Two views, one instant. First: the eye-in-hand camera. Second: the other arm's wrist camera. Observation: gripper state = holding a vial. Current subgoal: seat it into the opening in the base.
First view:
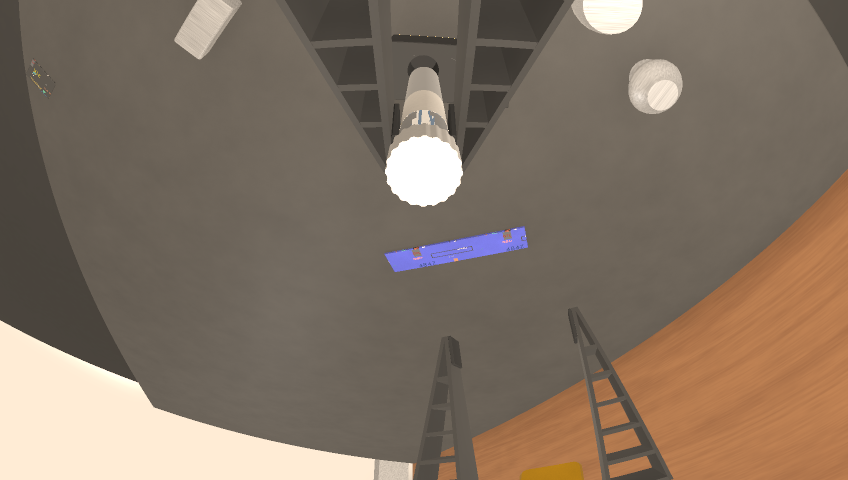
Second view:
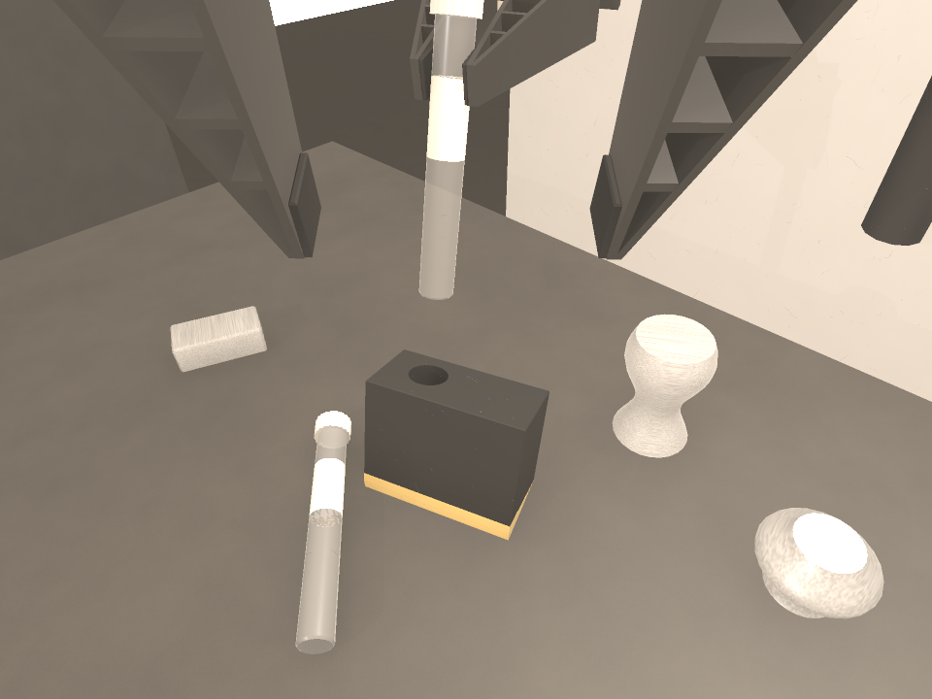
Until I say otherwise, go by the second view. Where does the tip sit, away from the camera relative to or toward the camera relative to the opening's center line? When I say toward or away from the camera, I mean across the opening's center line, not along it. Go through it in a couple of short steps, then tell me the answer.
Tip at [435, 293], opening at [428, 375]
Gap along the axis ≈ 39.4 mm
Pushed straight in, it lands at [430, 374]
Its miss has a component of 1.1 px away from the camera
Scale that way ≈ 1.1 px/mm
Offset = 1.1 / 1.1 = 1.0 mm
So: Away
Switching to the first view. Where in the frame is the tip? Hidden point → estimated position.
[423, 80]
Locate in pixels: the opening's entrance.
[423, 70]
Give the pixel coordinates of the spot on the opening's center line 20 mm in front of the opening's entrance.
[423, 76]
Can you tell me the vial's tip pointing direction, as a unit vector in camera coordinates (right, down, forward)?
[-0.02, -0.53, 0.85]
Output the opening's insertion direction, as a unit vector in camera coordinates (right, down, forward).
[-0.01, -0.53, 0.85]
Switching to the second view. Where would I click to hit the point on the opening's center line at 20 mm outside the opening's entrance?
[431, 335]
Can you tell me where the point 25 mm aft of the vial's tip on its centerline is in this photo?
[440, 236]
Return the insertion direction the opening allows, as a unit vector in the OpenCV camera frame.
[-0.09, 0.88, 0.46]
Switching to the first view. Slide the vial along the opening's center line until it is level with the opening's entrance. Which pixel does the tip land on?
[423, 68]
